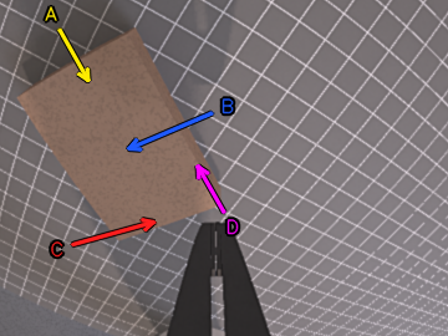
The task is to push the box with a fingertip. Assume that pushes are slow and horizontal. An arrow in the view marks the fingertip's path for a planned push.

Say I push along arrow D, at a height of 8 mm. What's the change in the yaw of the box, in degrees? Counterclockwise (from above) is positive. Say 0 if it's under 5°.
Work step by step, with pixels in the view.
The push goes from (223, 211) to (198, 166).
In the view, it goes mostly up.
The center of mass is at (123, 145).
The push's line passes right of the center of mass.
Pushing up, right of the center of mass, turns it counterclockwise.
Answer: 11
